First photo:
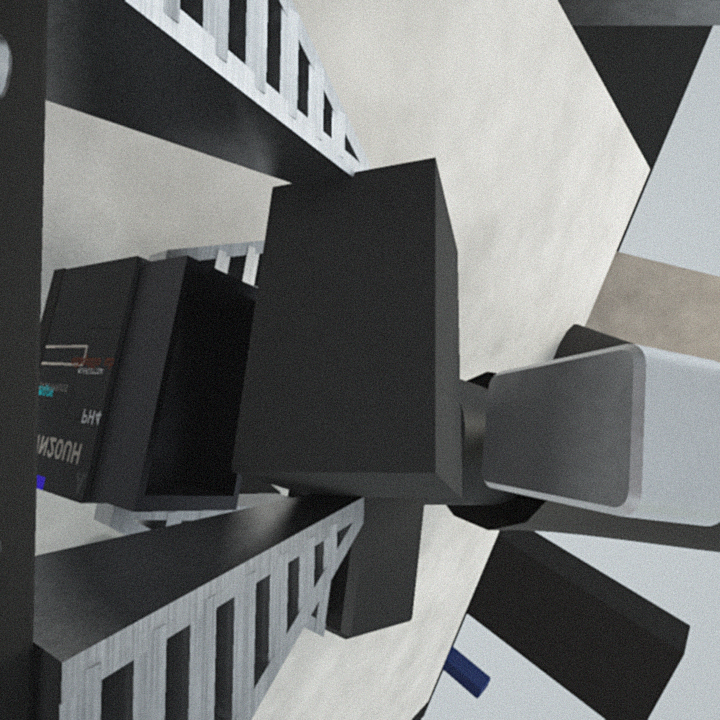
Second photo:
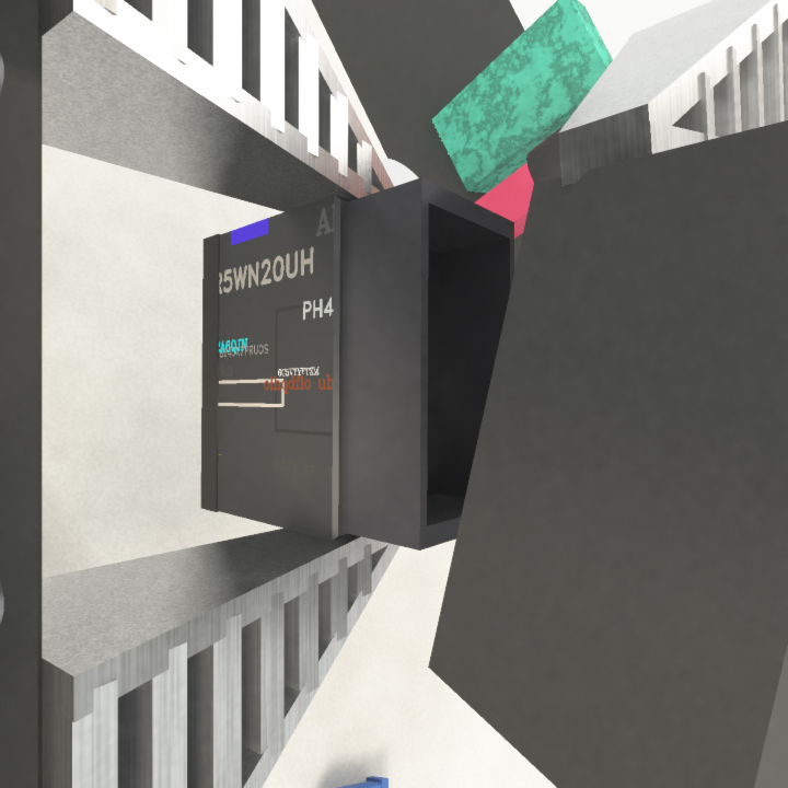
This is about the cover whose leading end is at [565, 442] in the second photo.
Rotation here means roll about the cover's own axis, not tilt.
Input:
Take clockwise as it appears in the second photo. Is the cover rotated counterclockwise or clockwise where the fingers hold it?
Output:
clockwise

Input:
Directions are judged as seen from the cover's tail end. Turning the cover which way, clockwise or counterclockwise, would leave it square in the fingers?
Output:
counterclockwise

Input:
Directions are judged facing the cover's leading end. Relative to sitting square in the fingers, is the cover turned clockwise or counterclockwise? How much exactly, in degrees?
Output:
counterclockwise, 21°

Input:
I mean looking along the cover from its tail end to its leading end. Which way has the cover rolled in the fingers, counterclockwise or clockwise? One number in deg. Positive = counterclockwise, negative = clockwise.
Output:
-21
